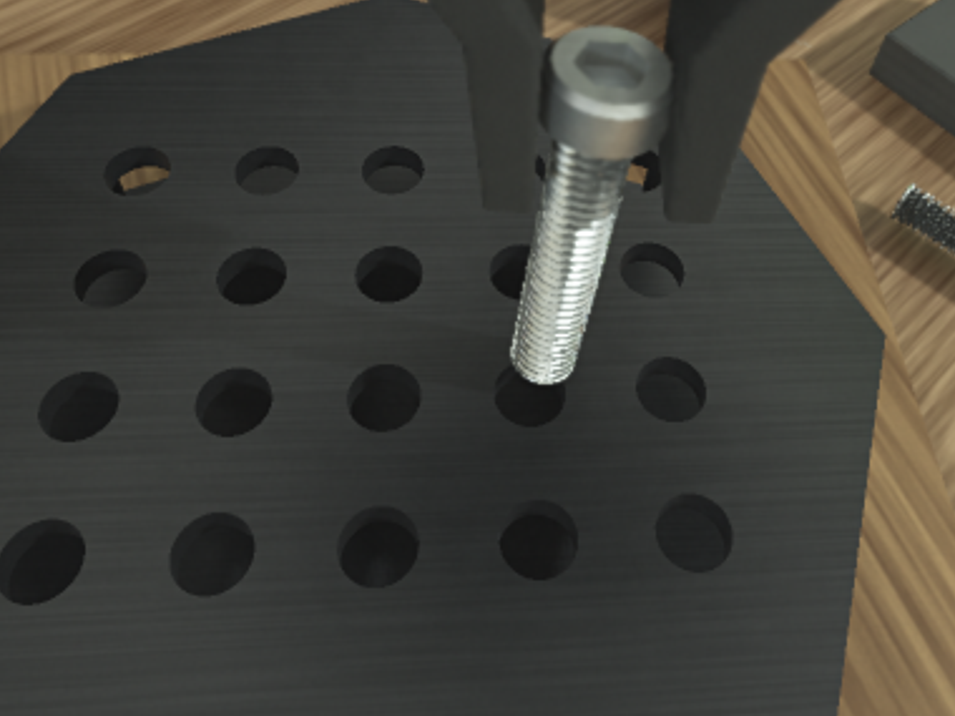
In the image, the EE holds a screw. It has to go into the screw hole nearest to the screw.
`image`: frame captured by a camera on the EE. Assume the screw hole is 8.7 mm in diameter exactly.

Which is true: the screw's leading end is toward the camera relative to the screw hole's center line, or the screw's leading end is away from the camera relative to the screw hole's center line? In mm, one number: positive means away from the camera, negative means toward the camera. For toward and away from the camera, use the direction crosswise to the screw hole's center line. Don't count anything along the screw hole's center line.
3.1
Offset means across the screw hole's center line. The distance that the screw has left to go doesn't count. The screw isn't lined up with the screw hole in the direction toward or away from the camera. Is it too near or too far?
Too far
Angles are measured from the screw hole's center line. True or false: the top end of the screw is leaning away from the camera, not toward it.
True
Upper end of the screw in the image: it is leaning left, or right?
right
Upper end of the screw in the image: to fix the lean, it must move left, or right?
left
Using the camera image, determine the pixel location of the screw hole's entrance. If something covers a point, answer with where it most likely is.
[529, 393]
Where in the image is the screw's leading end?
[542, 357]
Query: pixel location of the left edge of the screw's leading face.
[511, 351]
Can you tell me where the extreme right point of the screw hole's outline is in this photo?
[565, 398]
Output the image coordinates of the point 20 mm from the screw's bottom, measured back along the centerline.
[567, 251]
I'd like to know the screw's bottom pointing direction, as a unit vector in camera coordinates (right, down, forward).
[-0.14, 0.71, 0.69]
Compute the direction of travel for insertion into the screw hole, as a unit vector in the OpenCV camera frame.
[-0.08, 0.66, 0.75]
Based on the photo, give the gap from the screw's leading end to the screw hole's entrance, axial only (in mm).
3.4
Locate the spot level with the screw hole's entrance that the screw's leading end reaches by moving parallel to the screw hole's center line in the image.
[540, 370]
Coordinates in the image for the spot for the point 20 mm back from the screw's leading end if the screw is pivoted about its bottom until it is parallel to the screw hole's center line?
[557, 263]
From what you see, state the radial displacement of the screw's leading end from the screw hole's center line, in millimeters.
3.3
